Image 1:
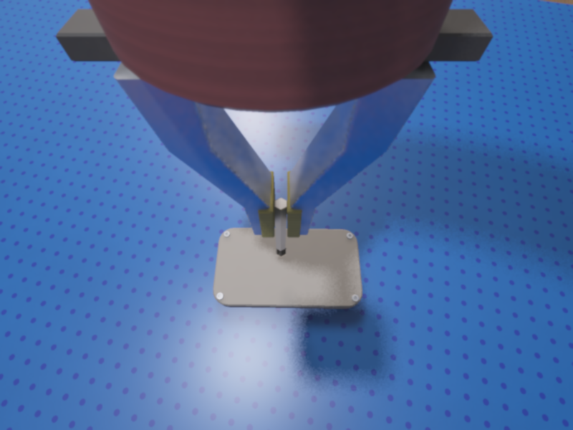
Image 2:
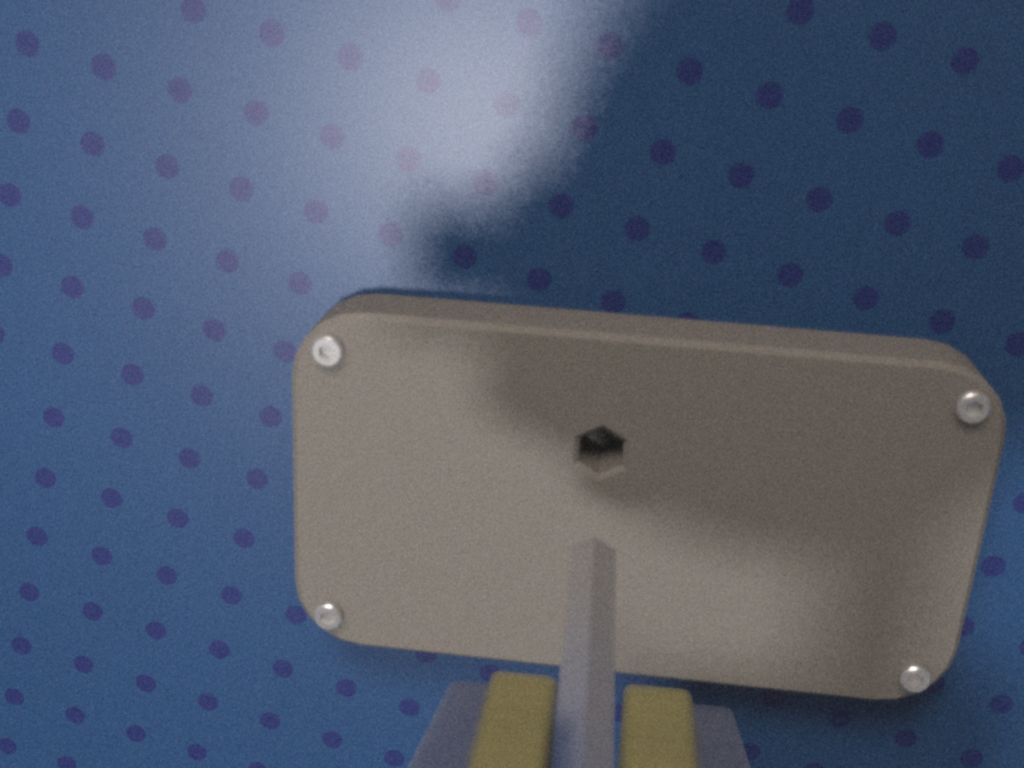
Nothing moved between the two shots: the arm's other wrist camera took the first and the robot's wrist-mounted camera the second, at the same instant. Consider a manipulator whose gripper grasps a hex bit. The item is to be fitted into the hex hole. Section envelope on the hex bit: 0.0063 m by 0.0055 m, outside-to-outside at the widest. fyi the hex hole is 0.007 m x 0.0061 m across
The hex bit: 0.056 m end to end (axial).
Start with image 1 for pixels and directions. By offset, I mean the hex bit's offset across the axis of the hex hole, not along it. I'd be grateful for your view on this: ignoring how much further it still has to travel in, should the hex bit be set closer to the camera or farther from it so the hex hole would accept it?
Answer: farther
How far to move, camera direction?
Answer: 4 mm away from the camera.
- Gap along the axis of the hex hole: 23 mm
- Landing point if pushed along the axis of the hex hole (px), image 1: (281, 256)
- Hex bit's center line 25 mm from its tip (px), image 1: (280, 230)
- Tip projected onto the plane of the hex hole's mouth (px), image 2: (599, 478)
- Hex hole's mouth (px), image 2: (600, 453)
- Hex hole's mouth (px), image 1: (281, 251)
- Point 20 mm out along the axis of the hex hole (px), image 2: (595, 519)
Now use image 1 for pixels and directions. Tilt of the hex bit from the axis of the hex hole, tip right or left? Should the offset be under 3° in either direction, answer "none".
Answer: none
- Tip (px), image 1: (280, 246)
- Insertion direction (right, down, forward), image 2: [0.11, -0.35, 0.93]
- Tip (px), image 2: (592, 558)
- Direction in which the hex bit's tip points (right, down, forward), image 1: [-0.02, 0.42, 0.91]
